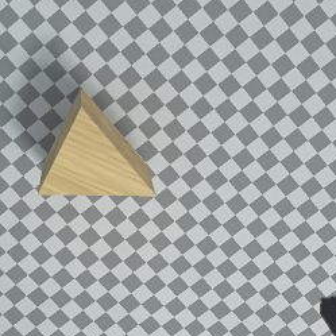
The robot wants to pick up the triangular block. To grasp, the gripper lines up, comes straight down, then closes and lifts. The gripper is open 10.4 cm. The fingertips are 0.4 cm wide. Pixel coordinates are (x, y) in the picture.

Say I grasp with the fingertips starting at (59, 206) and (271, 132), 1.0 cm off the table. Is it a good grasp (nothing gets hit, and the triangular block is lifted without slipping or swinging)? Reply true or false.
false
